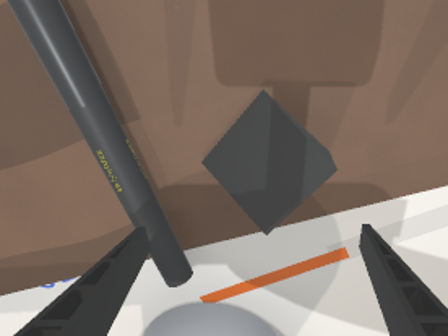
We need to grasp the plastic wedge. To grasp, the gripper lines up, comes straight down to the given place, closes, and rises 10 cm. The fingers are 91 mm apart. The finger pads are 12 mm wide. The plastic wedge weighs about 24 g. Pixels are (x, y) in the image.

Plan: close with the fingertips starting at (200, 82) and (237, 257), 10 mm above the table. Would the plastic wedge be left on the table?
Yes
